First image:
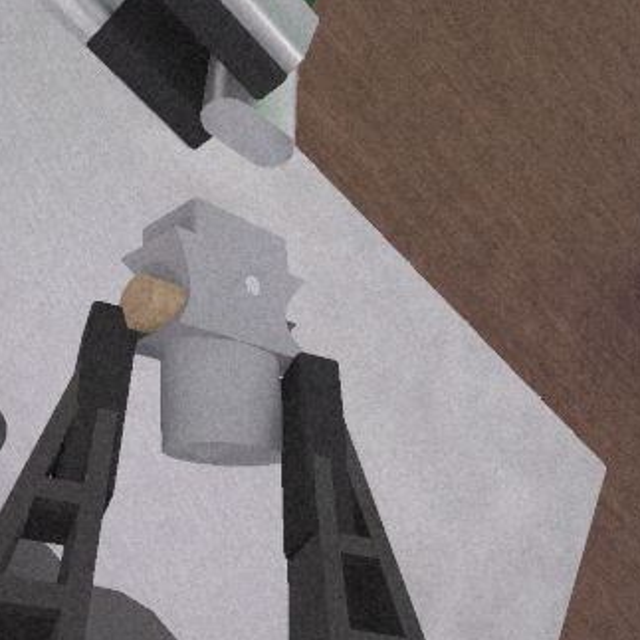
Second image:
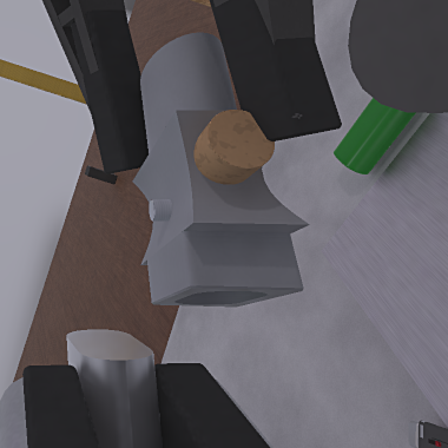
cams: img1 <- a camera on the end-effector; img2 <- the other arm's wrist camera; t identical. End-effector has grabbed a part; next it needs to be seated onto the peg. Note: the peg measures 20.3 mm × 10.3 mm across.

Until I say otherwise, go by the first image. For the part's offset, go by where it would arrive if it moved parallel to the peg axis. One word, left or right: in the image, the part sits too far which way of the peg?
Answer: left

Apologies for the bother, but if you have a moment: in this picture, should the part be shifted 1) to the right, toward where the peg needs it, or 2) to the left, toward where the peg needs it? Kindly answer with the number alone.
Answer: 1

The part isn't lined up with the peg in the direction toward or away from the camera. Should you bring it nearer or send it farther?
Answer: Nearer

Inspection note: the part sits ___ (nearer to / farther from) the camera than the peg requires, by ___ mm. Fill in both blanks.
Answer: Farther from, 25.4 mm

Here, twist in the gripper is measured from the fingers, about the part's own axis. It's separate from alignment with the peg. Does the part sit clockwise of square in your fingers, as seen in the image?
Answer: Yes

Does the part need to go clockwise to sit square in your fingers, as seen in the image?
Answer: No

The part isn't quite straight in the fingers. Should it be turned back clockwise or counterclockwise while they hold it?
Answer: It should be turned back counterclockwise, 27 degrees.

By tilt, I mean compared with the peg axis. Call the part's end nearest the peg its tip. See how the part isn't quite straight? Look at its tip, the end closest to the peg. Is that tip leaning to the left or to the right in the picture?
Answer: Left

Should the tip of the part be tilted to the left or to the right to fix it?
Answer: The tip should be tilted to the right.

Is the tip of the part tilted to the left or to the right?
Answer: The tip is tilted to the left.

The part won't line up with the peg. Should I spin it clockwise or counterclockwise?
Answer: Spin it 5° counterclockwise.

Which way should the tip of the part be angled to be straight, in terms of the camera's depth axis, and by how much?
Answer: Away from the camera, 11°

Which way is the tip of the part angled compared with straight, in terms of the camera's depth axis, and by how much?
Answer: Toward the camera, 11°
